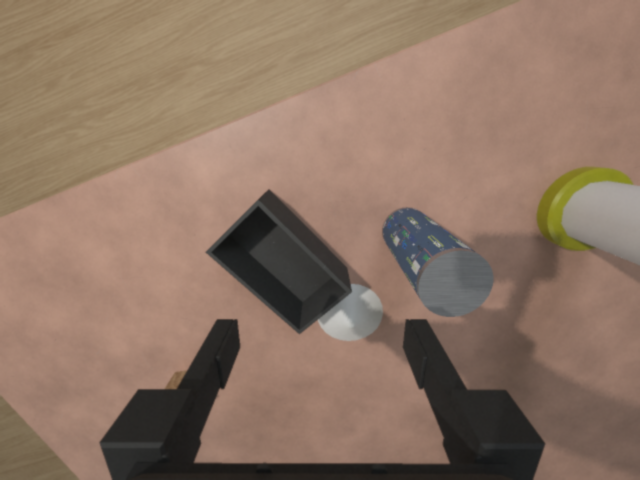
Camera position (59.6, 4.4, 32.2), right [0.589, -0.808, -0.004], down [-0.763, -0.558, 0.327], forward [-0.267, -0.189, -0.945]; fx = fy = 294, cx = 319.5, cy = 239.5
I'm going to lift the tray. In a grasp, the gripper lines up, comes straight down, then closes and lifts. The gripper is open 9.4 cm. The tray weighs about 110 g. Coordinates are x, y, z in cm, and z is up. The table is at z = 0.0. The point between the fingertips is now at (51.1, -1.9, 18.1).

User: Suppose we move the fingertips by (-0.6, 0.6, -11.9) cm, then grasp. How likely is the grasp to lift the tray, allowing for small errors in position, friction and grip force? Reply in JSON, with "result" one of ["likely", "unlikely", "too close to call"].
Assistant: {"result": "unlikely"}

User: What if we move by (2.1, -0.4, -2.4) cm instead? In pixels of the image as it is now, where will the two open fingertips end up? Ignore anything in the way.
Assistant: (272, 289) and (420, 289)

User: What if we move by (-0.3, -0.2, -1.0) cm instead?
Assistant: (243, 328) and (398, 328)
